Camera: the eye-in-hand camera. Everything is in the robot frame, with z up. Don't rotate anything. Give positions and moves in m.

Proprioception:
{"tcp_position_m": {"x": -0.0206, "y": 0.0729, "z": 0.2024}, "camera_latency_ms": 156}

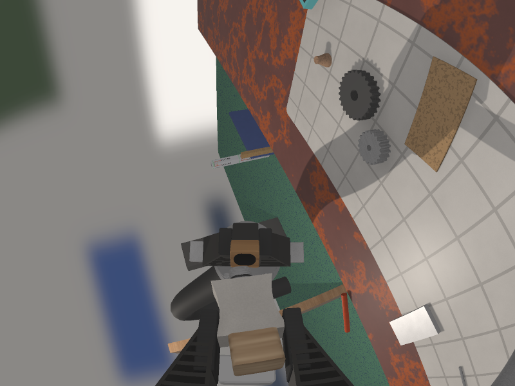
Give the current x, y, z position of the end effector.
{"x": -0.0206, "y": 0.0729, "z": 0.2024}
